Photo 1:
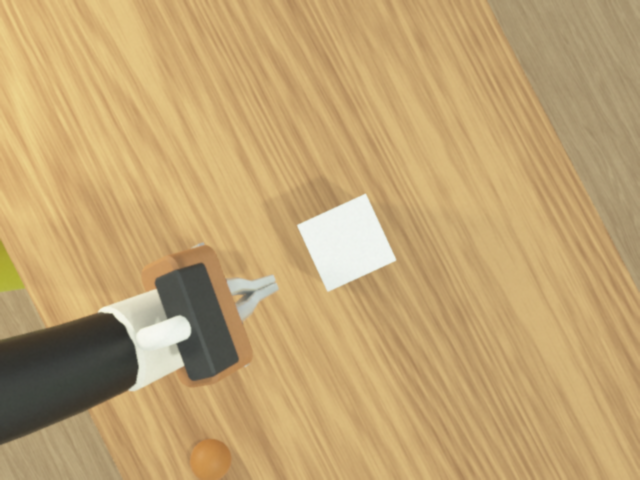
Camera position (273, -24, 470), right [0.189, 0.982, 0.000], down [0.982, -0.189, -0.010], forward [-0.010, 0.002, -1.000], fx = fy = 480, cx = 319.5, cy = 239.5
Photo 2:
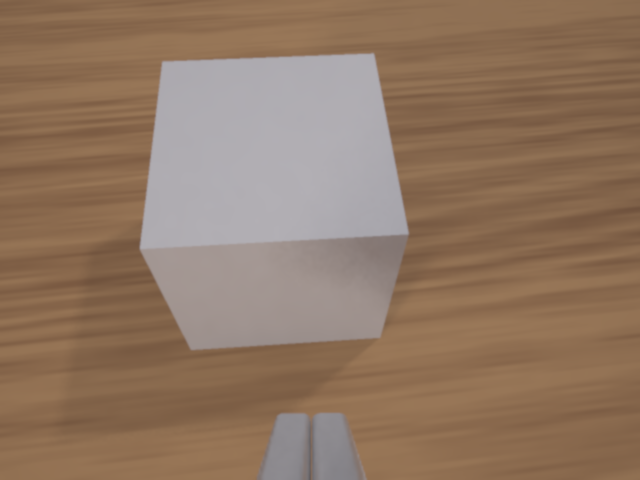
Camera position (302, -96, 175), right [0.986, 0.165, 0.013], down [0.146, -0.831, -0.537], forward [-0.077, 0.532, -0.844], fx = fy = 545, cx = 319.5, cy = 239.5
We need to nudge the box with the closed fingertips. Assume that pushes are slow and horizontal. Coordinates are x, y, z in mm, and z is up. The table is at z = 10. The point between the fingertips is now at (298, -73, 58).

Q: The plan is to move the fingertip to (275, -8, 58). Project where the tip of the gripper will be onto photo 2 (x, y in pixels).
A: (271, 190)

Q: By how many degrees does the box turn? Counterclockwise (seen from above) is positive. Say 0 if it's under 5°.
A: 0
